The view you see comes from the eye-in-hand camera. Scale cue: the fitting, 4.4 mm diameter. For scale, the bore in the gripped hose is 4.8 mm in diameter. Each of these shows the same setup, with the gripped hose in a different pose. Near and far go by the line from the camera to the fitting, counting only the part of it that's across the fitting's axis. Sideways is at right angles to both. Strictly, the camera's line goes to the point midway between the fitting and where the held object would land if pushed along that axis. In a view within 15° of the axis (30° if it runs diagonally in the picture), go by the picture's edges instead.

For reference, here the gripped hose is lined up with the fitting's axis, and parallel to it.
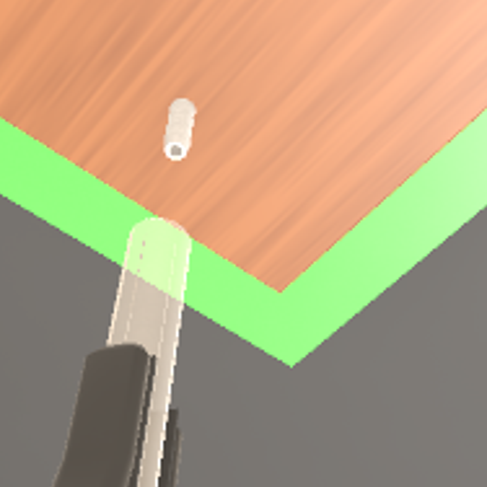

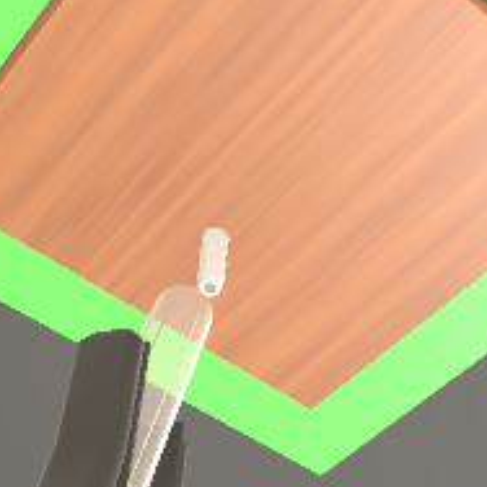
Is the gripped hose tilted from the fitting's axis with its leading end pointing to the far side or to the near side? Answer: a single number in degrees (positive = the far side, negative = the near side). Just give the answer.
18

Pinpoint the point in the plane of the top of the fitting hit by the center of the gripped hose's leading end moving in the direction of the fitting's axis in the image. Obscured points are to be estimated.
[186, 293]

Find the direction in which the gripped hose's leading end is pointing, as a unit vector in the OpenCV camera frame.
[0.07, -0.41, 0.91]

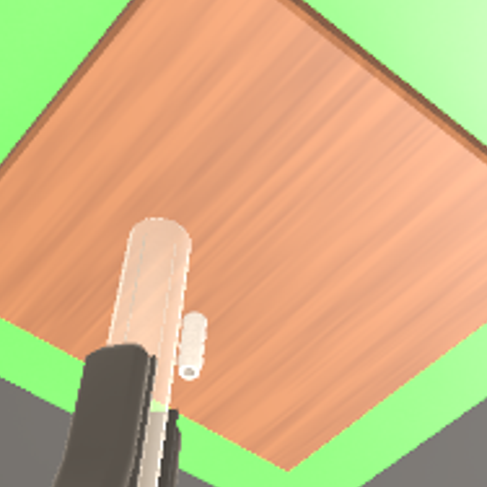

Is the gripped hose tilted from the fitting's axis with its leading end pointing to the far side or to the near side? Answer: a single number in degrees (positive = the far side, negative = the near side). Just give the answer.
0

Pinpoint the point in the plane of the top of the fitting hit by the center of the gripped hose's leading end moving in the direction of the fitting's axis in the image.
[161, 230]

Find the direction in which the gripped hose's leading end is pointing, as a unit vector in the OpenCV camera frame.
[0.00, -0.68, 0.73]

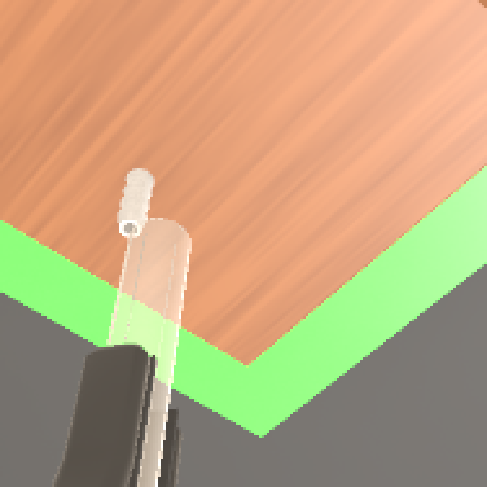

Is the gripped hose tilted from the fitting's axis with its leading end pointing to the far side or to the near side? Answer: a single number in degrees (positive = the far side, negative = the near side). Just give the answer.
0

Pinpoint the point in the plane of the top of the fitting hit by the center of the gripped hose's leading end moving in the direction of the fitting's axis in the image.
[163, 223]

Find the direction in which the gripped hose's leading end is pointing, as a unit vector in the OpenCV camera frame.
[0.00, -0.68, 0.73]

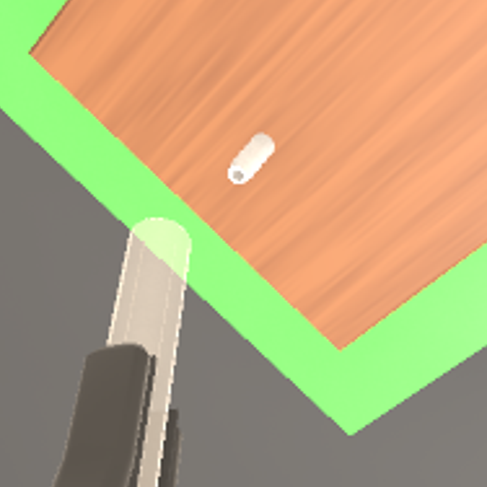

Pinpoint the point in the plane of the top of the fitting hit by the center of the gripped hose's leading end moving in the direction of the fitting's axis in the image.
[234, 156]

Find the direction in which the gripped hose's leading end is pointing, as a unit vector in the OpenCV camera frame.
[0.00, -0.68, 0.73]
